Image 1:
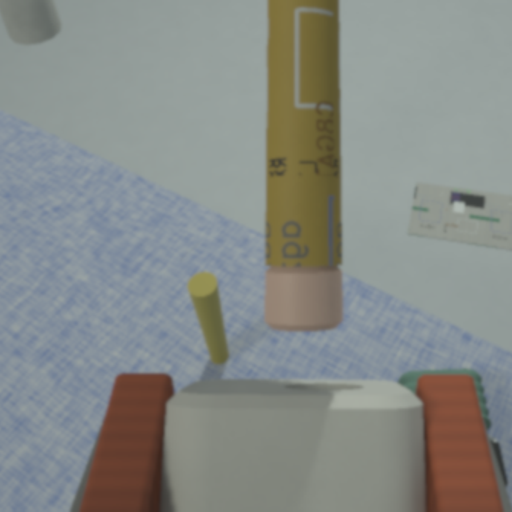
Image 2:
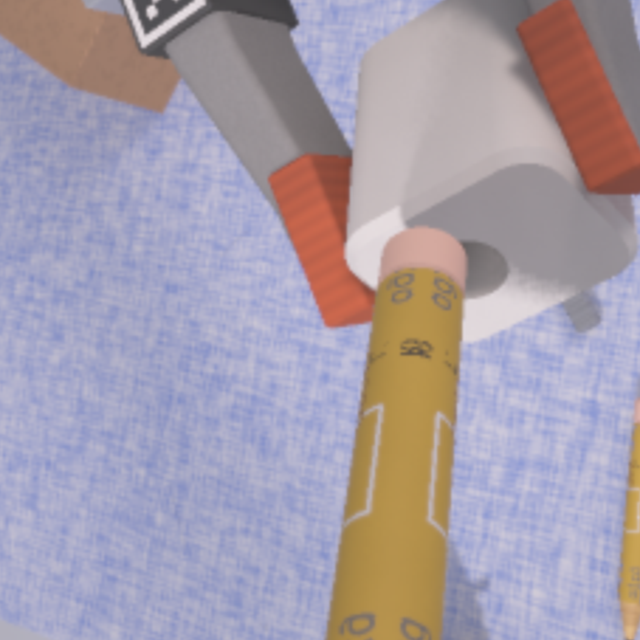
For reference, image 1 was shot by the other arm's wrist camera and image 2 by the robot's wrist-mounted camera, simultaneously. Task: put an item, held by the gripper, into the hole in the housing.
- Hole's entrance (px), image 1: (323, 386)
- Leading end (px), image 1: (303, 327)
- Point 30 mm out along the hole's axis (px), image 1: (324, 208)
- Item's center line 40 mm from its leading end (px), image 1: (303, 70)
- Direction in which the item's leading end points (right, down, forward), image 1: [0.01, 0.98, -0.18]
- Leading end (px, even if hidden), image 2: (424, 255)
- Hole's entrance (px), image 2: (464, 270)
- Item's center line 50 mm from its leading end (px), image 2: (392, 557)
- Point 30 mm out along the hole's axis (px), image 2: (467, 434)
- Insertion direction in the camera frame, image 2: [0.01, -0.73, 0.68]
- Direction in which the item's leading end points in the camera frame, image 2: [0.07, -0.65, 0.76]
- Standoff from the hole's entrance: 9.5 mm
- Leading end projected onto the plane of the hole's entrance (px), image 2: (425, 207)
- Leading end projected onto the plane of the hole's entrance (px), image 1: (302, 395)
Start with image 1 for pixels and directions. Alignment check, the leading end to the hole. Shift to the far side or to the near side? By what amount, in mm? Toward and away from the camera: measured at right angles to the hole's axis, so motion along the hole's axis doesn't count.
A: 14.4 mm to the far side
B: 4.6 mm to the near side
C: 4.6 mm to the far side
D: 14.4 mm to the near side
A
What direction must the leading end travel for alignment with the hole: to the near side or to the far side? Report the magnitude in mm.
Far side, 14.4 mm
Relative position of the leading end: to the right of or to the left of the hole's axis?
Left
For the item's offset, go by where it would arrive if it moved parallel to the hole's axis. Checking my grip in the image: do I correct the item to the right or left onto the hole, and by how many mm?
Right, 3.3 mm
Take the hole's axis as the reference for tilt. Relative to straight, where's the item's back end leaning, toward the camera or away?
It's leaning toward the camera.
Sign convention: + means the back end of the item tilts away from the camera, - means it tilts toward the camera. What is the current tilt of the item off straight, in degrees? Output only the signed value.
-7
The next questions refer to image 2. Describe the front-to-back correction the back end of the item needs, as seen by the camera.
Leaning away from the camera
